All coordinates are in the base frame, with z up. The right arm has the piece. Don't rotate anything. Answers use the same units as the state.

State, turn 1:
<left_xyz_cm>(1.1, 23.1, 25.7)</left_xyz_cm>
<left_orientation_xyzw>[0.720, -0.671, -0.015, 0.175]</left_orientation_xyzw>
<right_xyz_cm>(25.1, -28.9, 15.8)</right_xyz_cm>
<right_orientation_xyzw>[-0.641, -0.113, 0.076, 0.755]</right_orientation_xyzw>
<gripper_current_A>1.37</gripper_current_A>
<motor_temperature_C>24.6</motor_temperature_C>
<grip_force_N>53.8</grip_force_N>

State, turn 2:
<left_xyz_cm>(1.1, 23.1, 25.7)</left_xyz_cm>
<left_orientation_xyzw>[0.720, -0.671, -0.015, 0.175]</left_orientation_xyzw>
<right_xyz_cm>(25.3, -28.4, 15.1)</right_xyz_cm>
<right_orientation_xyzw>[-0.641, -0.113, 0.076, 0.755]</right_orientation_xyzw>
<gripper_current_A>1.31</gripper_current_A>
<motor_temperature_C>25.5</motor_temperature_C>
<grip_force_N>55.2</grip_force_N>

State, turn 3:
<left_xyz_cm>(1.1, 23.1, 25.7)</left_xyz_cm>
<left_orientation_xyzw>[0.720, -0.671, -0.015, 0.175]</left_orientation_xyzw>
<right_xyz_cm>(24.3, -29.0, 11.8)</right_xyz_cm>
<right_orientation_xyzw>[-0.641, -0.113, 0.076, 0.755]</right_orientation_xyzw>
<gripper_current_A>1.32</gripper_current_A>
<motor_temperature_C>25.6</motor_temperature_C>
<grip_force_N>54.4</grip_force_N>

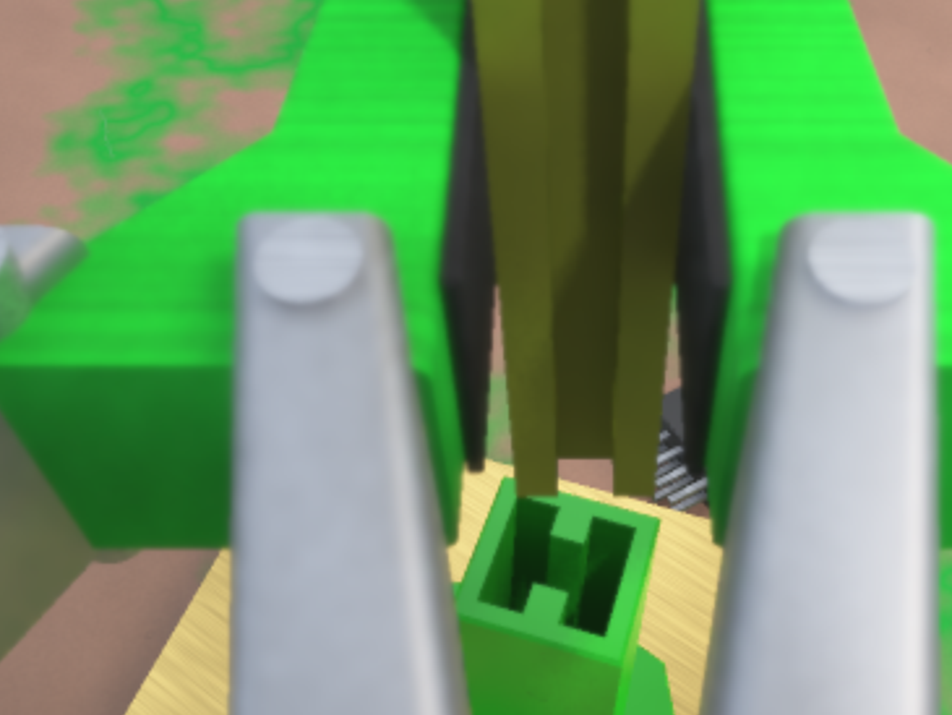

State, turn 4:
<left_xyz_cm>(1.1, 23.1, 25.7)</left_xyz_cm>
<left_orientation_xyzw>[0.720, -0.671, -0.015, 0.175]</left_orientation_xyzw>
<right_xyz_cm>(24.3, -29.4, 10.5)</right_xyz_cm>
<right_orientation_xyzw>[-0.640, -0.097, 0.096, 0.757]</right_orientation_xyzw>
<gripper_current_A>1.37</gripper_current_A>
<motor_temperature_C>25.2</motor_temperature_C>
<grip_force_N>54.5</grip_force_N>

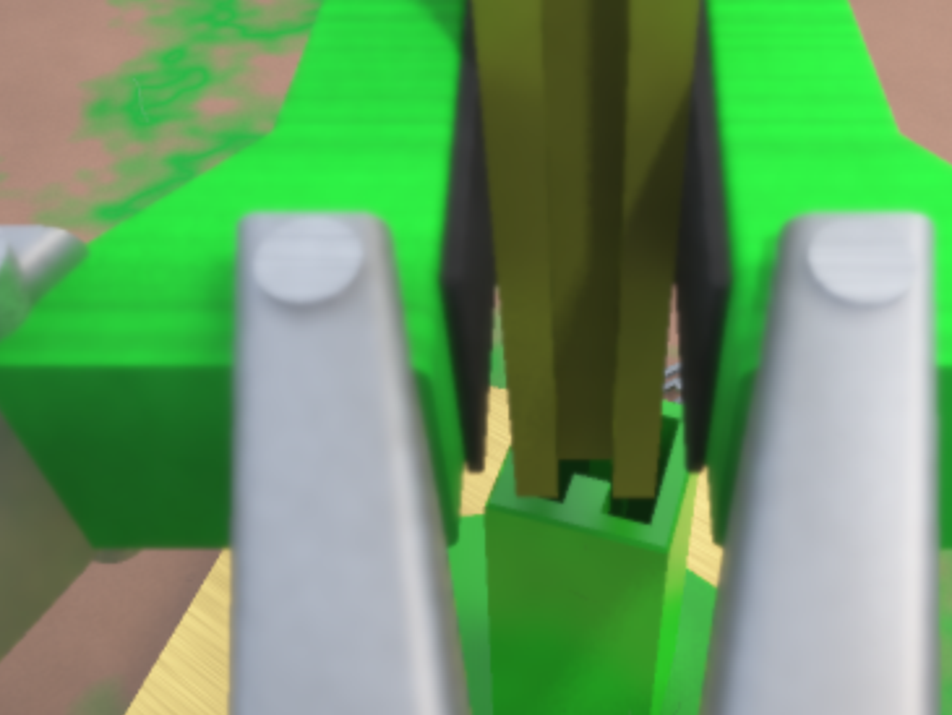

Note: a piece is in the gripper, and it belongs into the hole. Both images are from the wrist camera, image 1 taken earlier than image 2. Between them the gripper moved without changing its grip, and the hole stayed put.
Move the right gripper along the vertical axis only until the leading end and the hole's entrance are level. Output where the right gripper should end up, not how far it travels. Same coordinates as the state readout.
(24.3, -29.4, 9.7)
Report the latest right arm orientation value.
[-0.640, -0.097, 0.096, 0.757]
